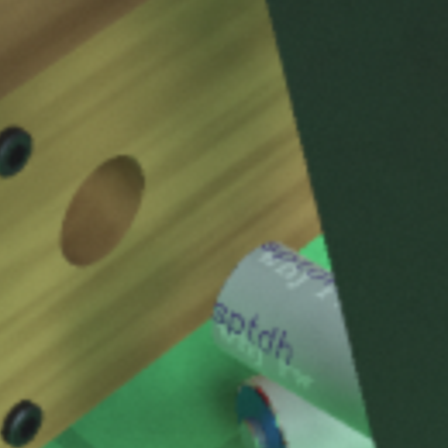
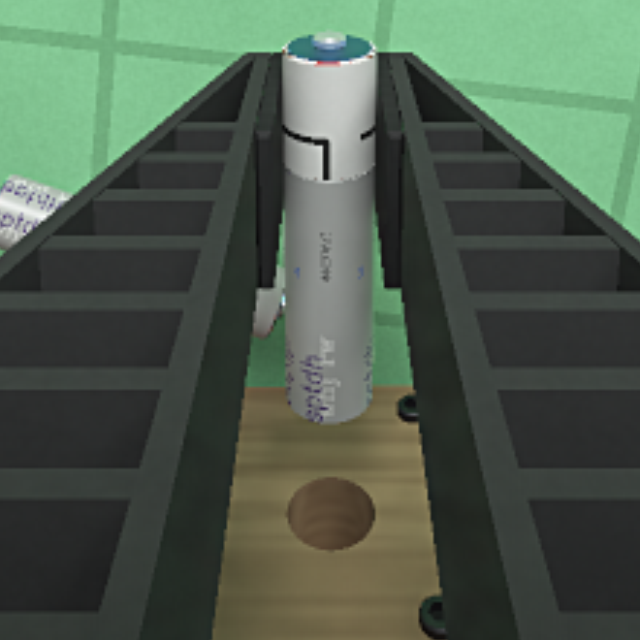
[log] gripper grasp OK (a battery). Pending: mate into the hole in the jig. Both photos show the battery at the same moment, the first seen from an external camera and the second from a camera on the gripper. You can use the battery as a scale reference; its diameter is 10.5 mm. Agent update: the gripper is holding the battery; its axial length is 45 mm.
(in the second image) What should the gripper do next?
It's lined up and straight, so slide it straight in.
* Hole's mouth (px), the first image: [102, 211]
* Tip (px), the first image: [248, 294]
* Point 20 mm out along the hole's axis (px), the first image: [274, 312]
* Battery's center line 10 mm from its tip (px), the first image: [338, 347]
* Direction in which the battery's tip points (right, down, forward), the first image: [-0.72, -0.42, 0.55]
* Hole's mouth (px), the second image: [331, 512]
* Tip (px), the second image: [329, 394]
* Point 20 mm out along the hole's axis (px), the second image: [330, 371]
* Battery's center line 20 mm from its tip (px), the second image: [329, 244]
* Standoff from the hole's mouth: 17 mm
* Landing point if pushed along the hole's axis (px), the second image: [329, 512]
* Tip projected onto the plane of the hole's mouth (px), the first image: [104, 209]
